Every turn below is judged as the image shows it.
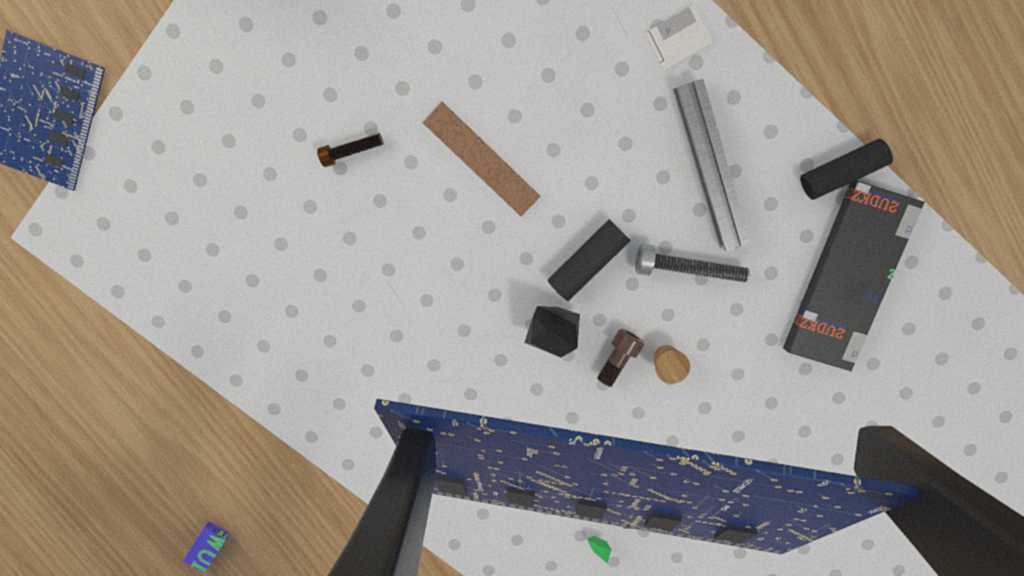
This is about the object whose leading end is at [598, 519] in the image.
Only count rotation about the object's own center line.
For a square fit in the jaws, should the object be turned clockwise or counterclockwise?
Counterclockwise
